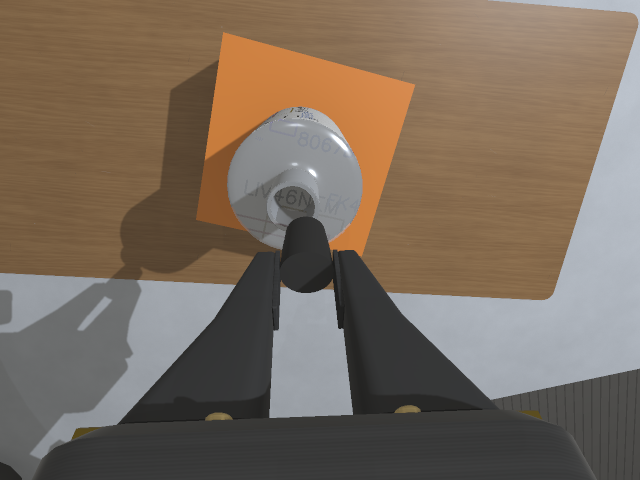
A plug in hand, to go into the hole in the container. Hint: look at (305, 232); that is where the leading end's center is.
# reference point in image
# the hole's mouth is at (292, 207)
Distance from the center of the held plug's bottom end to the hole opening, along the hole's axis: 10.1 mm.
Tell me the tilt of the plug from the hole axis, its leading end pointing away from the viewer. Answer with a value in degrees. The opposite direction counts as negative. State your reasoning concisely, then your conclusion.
If it were straight, the plug would be seen about 21° from end-on
It's seen about 35° from end-on
Its rear end leans 35 - 21 = 14° away from the viewer, so its leading end points toward the viewer
=> -14
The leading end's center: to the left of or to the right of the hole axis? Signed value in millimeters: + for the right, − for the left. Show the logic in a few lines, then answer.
Leading end at (305, 232), hole at (292, 207)
Gap along the axis ≈ 10.1 mm
Pushed straight in, it lands at (305, 224)
Its miss has a component of 14.2 px to the right
Scale that way ≈ 2.5 px/mm
Offset = 14.2 / 2.5 = 5.7 mm
=> +5.7
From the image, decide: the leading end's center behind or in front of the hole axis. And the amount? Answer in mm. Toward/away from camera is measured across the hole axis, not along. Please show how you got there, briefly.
Leading end at (305, 232), hole at (292, 207)
Gap along the axis ≈ 10.1 mm
Pushed straight in, it lands at (305, 224)
Its miss has a component of 15.3 px away from the viewer
Scale that way ≈ 2.38 px/mm
Offset = 15.3 / 2.38 = 6.4 mm
=> Behind, 6.4 mm
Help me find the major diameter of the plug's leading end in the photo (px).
39 px
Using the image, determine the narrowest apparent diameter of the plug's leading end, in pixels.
32 px
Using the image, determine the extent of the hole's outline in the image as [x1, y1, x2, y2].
[270, 186, 314, 228]
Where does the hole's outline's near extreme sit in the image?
(294, 186)
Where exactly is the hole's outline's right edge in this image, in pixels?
(314, 209)
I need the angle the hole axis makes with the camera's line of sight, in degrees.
17 degrees
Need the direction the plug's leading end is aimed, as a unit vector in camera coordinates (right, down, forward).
[-0.05, -0.59, 0.80]
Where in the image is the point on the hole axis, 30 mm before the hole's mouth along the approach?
(289, 234)
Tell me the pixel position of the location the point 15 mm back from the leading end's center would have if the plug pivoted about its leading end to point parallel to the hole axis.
(305, 248)
